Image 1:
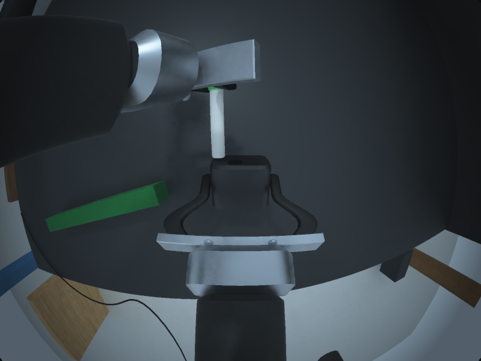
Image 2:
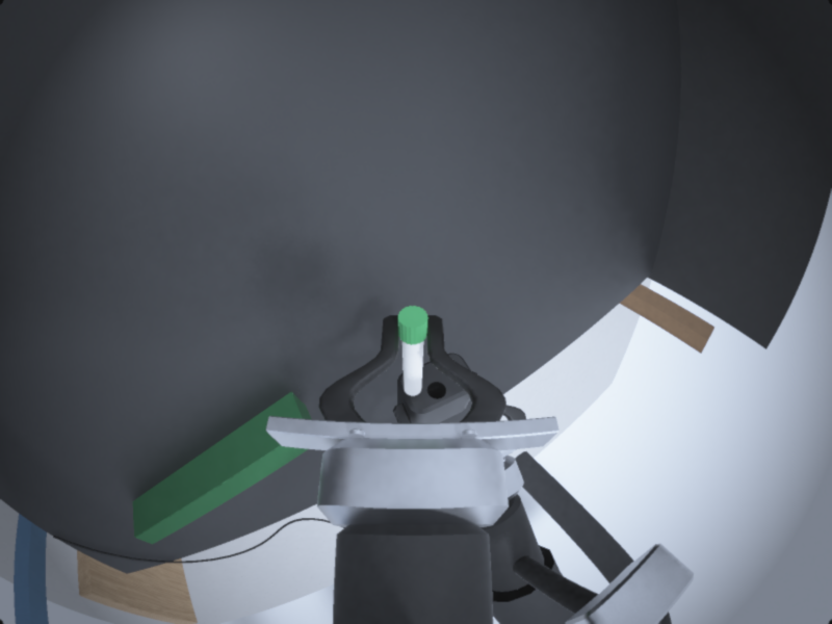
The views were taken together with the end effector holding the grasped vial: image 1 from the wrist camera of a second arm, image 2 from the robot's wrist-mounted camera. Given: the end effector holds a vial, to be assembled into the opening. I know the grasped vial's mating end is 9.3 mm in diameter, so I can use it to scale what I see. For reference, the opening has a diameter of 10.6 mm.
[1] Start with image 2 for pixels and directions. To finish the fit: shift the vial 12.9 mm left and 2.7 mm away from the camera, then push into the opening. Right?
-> No. That move goes the wrong way. Swing the vial's back end 3 degrees right and 3 degrees toward the camera, pivoting on its tip. Shift the vial 12.9 mm right and 2.7 mm away from the camera. Then push it straight in.

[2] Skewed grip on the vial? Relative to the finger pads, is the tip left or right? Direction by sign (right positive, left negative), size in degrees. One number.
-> 0
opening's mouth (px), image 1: (235, 162)
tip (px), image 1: (218, 156)
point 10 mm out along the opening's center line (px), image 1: (235, 148)
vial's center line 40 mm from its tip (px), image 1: (216, 100)
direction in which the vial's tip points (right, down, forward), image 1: [0.01, 0.94, 0.35]
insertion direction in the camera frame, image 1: [0.00, 0.91, 0.41]
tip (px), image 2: (412, 388)
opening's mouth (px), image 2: (436, 390)
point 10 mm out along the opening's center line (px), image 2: (438, 382)
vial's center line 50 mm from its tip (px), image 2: (412, 330)
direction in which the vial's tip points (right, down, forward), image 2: [-0.01, 0.67, 0.74]
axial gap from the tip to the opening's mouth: 2.1 mm
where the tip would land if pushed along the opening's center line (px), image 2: (412, 390)
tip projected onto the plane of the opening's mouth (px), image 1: (218, 159)
